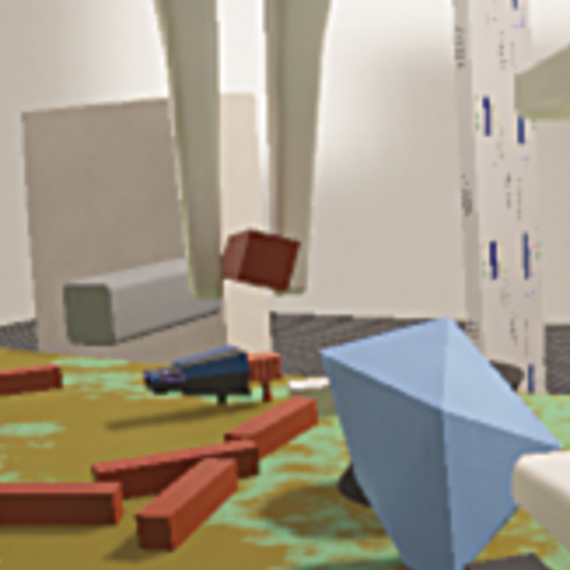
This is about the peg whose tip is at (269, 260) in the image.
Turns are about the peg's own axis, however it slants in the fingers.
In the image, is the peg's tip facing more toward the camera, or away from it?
toward
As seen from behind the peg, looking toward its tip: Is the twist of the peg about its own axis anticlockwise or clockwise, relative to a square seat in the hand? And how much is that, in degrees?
anticlockwise, 17°
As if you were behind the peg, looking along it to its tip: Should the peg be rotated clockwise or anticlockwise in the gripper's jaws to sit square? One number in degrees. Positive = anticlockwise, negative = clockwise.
-17
